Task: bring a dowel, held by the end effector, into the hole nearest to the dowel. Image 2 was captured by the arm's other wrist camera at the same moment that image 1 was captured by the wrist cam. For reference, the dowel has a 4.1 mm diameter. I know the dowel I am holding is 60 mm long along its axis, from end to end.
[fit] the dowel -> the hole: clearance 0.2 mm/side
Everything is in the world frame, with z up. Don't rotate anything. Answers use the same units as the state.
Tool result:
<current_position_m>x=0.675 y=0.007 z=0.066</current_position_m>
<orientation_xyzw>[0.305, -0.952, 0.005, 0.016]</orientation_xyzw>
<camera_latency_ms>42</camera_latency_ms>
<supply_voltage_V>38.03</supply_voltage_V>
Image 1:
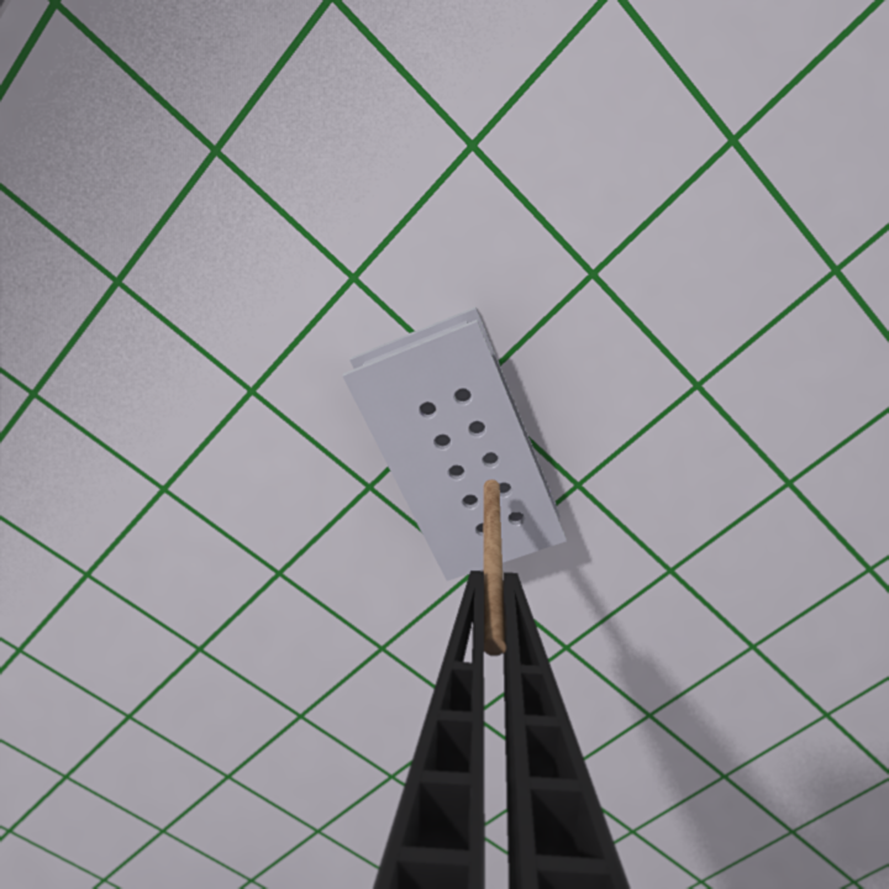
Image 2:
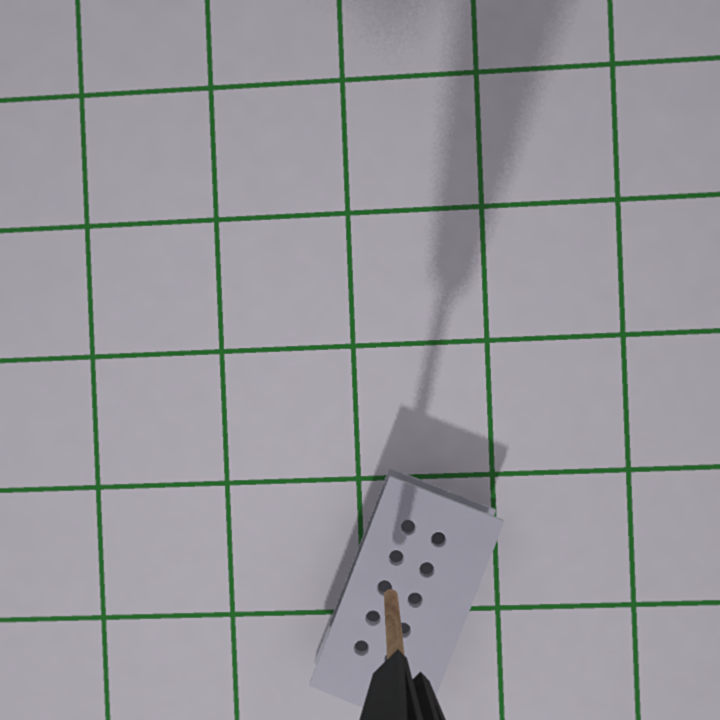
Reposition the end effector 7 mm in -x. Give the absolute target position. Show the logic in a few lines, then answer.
Now at x=0.675 y=0.007 z=0.066
Move by x=-0.007 y=0.000 z=0.000
x: 0.675 - 0.007 = 0.668
y: 0.007 + 0.000 = 0.007
z: 0.066 + 0.000 = 0.066
=> x=0.668 y=0.007 z=0.066
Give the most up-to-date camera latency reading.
42 ms
